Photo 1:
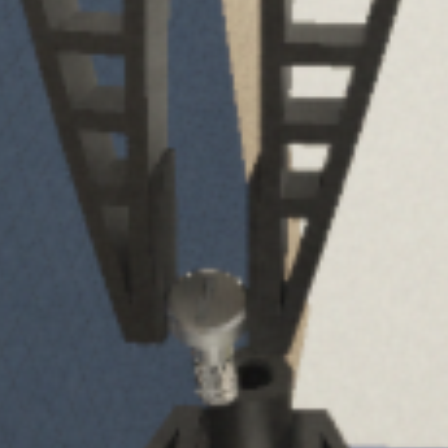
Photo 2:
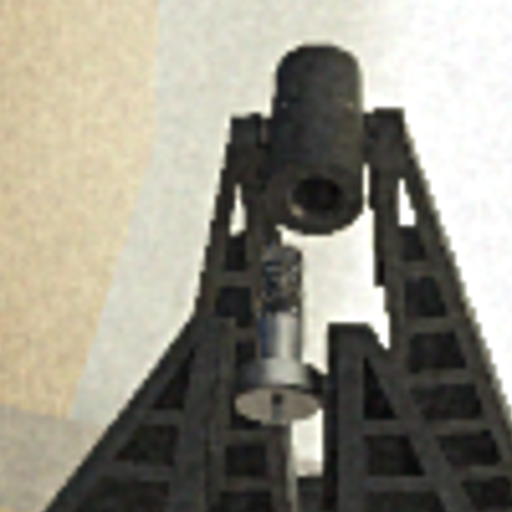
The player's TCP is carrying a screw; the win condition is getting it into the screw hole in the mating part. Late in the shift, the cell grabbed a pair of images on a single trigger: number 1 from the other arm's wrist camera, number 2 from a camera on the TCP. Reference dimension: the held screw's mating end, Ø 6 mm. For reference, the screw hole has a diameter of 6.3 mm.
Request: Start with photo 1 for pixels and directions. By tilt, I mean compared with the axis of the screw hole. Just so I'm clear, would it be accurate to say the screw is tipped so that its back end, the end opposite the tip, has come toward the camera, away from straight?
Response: Yes
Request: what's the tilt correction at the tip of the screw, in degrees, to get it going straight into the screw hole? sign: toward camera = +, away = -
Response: +15.2°
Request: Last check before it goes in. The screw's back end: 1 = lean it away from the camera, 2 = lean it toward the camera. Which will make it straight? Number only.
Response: 1
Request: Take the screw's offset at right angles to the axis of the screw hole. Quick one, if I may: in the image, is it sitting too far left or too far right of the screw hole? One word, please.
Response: left
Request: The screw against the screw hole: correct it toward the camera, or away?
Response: away
